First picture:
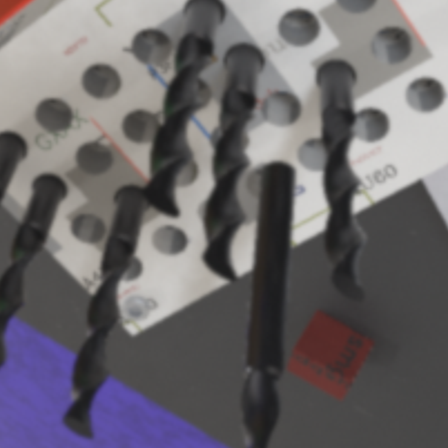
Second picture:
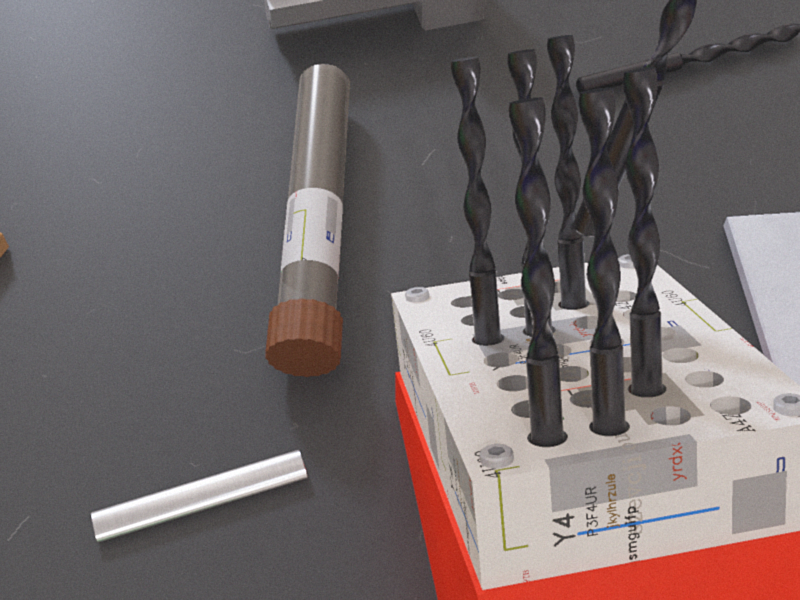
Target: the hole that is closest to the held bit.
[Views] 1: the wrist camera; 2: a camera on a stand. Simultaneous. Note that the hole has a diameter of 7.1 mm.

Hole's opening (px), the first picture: [281, 109]
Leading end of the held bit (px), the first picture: [279, 168]
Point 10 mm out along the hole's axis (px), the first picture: [280, 136]
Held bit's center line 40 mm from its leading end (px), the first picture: [260, 408]
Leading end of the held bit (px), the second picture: [584, 230]
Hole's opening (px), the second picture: [589, 322]
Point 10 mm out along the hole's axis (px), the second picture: [587, 278]
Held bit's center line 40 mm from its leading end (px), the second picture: [661, 53]
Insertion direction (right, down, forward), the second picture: [0.11, 0.92, 0.37]
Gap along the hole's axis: 20.7 mm
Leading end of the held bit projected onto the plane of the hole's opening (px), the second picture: [588, 322]
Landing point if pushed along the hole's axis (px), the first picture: [281, 108]
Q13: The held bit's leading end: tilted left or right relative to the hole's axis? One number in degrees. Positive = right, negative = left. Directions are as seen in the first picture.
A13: 2
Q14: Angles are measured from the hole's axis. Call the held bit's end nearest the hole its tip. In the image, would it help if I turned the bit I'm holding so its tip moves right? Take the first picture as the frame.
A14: No
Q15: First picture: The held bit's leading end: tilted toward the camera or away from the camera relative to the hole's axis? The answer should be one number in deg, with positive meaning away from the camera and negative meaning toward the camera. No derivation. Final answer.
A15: -25
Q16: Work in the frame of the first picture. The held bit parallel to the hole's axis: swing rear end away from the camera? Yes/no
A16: No
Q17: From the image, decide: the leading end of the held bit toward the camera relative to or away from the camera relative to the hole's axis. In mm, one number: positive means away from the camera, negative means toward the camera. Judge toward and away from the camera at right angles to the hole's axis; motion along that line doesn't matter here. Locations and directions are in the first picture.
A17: -0.2
